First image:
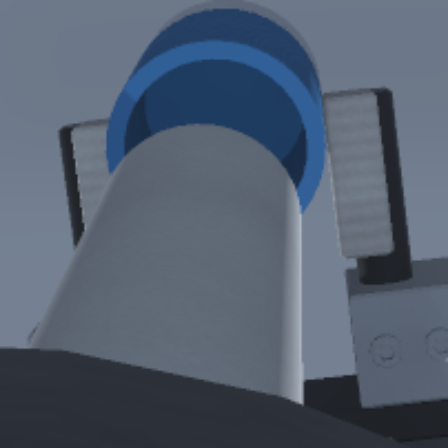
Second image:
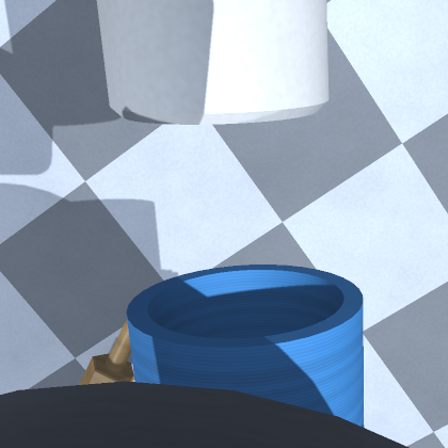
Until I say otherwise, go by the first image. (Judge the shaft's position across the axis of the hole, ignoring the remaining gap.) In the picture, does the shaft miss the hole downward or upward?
It misses downward in the picture.

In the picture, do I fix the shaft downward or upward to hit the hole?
Fix it upward in the picture.

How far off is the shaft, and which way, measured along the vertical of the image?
3.2 mm toward the bottom
